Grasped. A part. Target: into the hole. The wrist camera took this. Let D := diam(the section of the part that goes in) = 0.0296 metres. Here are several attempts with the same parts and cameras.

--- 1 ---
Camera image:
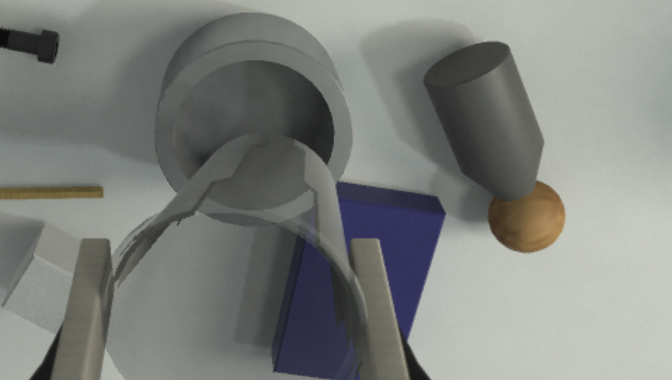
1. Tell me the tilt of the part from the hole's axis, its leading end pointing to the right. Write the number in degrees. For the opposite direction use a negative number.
9

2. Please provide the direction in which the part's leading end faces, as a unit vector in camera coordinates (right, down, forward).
[0.16, -0.43, 0.89]

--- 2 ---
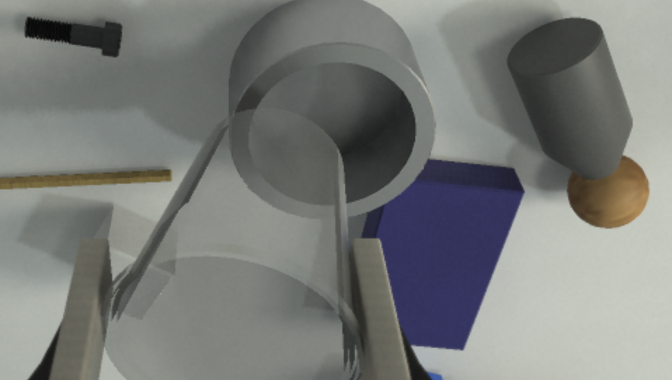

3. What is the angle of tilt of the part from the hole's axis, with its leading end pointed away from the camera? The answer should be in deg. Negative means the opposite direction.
-3

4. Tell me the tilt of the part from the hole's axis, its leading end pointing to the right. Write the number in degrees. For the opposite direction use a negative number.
11

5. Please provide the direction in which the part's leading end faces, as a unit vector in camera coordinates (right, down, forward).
[0.18, -0.64, 0.75]
